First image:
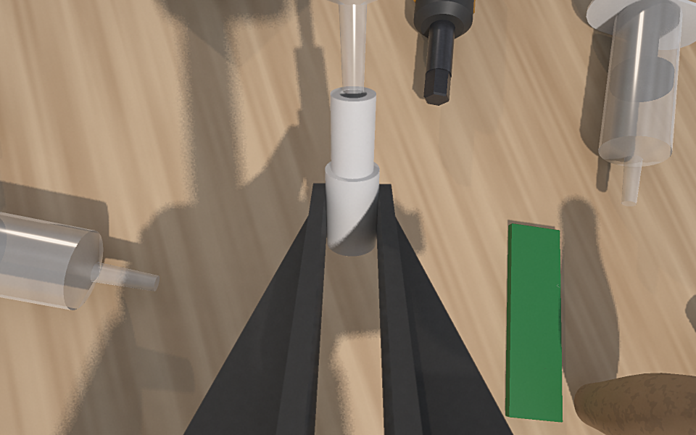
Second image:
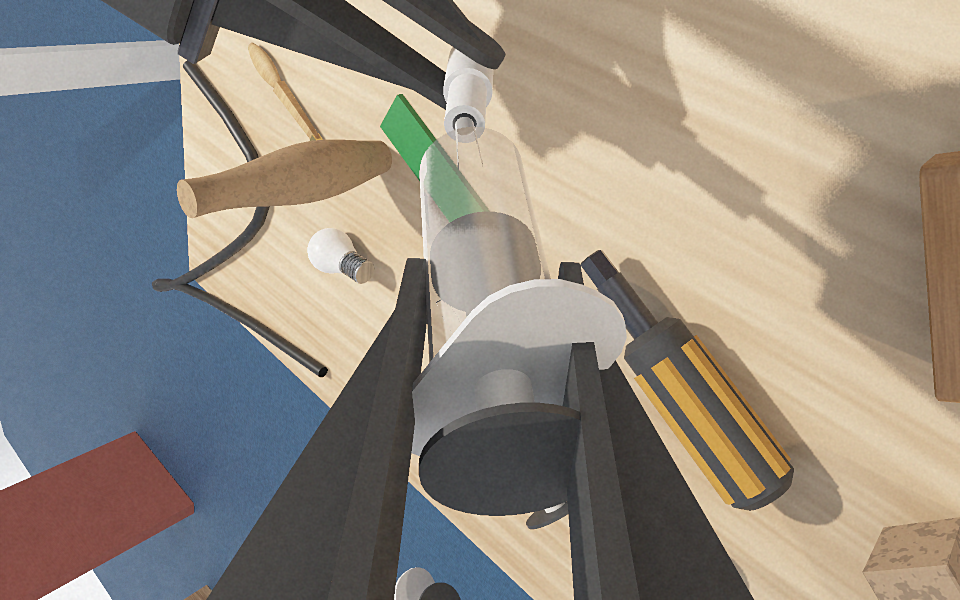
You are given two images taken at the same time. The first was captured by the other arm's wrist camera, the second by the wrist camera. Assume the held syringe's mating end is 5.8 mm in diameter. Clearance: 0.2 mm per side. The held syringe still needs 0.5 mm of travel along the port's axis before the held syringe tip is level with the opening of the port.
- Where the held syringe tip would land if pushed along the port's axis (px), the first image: [353, 93]
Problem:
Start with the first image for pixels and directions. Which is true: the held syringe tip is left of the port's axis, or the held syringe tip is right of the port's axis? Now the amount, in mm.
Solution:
0.0 mm
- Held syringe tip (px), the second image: [464, 125]
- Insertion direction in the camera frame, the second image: [0.03, -0.66, 0.75]
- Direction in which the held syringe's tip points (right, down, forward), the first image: [0.01, 0.90, 0.43]
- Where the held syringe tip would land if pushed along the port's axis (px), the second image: [464, 124]
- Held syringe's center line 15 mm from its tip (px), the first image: [352, 18]
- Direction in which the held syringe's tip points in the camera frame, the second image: [-0.09, -0.70, 0.71]
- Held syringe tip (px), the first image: [353, 91]
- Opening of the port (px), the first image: [353, 93]
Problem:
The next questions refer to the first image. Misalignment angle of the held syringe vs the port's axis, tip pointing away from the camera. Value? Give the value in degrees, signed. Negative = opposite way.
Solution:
-8
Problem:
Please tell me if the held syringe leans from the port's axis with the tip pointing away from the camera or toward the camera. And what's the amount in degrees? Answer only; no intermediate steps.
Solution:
Toward, 8 deg
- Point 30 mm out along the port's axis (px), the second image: [457, 189]
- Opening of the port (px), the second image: [464, 124]
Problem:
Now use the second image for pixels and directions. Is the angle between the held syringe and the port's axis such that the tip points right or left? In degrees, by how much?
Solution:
Left, 7 deg
